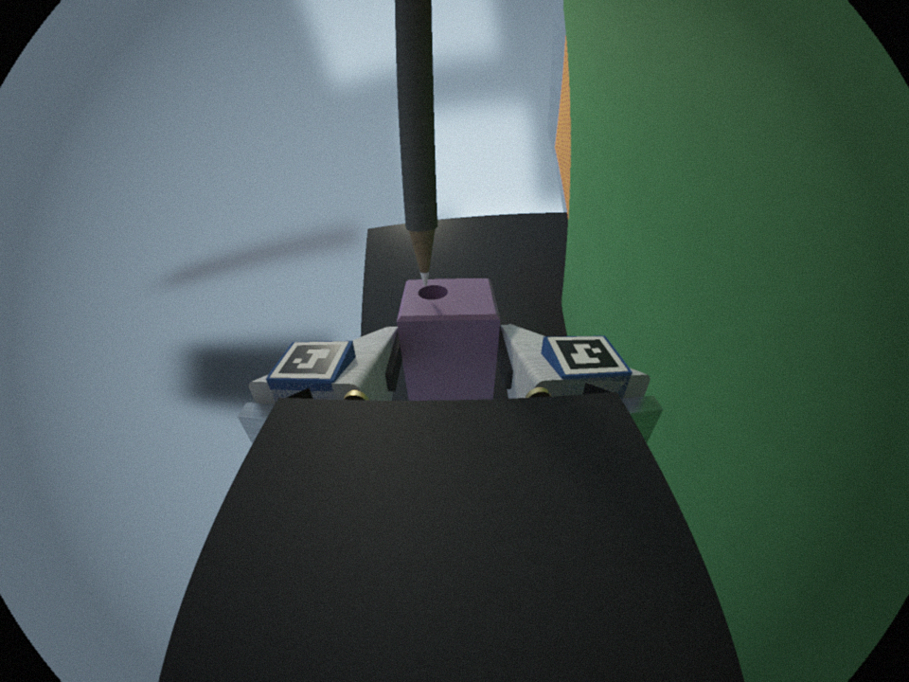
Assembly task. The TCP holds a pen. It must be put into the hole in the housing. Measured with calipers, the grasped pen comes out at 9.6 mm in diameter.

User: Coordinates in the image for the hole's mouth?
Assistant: (432, 292)

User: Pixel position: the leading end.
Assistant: (425, 285)

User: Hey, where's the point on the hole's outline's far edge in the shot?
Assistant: (432, 285)

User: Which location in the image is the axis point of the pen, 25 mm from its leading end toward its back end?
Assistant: (420, 210)

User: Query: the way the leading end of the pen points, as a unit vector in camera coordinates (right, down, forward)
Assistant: [0.01, 0.79, 0.61]

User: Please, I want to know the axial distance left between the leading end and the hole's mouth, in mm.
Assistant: 3.2

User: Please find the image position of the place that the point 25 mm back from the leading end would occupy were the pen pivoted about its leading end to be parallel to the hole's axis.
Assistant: (420, 210)

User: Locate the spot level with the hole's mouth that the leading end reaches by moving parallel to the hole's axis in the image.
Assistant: (426, 293)

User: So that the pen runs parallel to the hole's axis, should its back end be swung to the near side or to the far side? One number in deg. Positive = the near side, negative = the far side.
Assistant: 0

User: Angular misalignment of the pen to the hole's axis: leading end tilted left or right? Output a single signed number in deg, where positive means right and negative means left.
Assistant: 0

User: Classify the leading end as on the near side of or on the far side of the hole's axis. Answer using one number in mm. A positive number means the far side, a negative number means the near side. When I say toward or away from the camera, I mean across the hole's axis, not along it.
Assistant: -0.7

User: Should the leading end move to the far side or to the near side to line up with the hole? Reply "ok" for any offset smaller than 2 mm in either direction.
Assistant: ok

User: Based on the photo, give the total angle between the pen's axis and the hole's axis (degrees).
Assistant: 0
